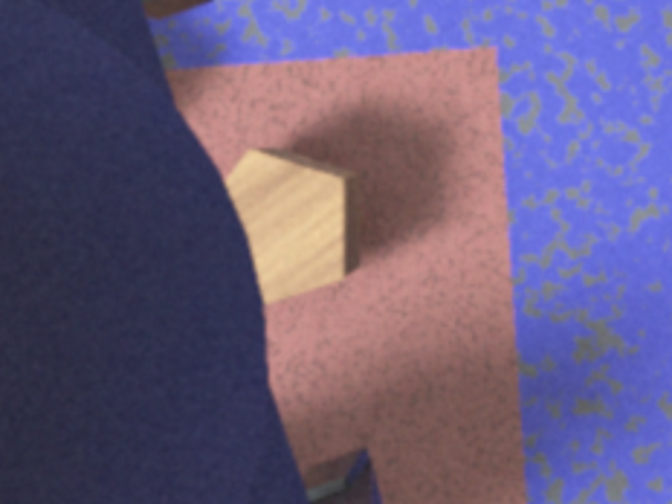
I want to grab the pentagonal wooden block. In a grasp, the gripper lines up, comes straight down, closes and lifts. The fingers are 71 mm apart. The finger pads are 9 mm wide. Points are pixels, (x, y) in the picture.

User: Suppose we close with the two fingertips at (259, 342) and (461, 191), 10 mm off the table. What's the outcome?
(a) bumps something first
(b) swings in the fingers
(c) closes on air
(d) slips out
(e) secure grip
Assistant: d
